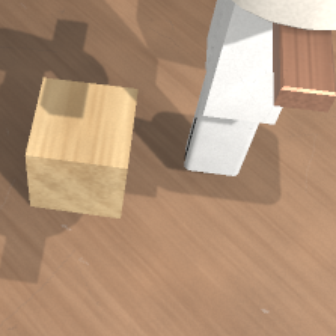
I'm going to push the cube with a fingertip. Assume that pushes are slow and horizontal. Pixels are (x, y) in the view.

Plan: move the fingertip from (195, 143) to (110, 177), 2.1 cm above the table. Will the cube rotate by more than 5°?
Yes
